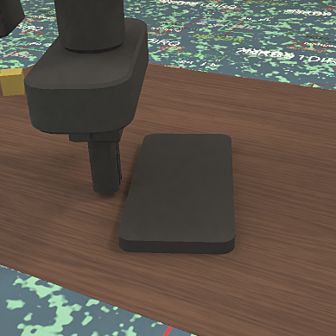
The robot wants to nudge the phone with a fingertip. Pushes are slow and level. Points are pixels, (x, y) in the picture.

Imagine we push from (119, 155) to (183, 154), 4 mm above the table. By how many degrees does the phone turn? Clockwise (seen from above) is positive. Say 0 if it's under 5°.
25
